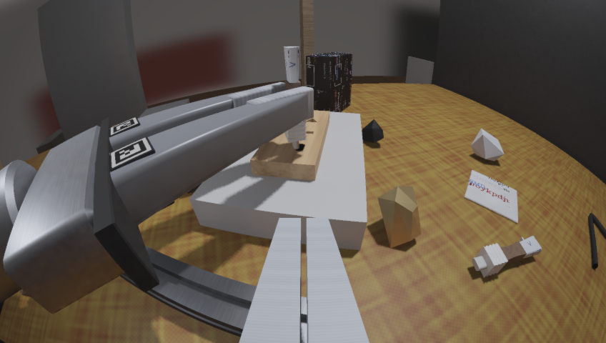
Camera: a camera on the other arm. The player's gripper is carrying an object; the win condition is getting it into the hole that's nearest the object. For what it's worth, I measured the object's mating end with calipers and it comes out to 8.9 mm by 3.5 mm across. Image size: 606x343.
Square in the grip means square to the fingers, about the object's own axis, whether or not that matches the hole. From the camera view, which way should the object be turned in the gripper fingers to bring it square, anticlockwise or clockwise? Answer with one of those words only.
anticlockwise

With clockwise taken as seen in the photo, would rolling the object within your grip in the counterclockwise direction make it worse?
No

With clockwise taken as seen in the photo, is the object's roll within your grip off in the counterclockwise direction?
No

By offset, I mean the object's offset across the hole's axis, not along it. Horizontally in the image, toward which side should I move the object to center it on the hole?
The right.

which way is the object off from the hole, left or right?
left

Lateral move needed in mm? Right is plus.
3 mm
